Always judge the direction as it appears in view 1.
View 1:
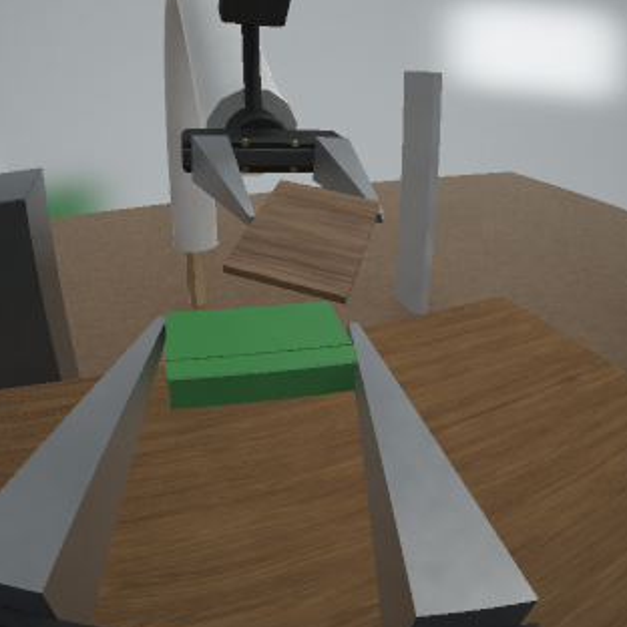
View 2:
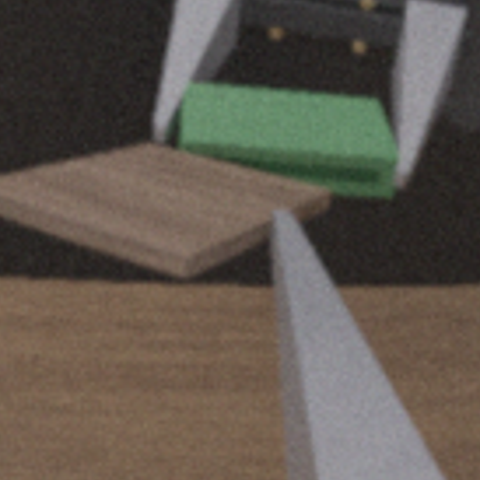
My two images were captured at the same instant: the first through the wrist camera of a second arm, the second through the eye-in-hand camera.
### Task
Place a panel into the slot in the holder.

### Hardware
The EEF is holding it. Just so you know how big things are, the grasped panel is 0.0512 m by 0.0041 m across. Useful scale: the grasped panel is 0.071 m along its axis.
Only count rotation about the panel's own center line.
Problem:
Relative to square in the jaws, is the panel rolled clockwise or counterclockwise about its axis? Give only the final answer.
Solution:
counterclockwise
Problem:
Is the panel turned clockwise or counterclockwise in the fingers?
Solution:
counterclockwise
